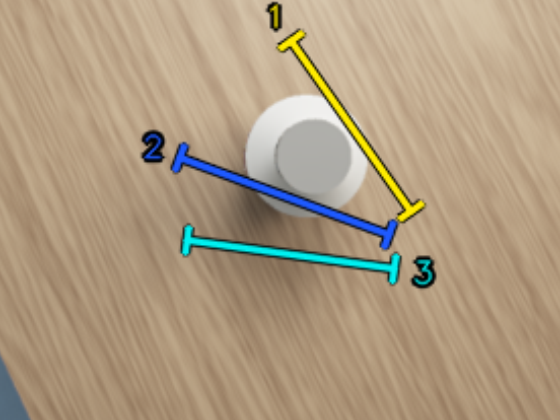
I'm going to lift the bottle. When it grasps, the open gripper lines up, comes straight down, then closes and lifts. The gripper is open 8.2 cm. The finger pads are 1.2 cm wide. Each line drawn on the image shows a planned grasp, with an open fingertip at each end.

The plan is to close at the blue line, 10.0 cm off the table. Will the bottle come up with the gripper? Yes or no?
No
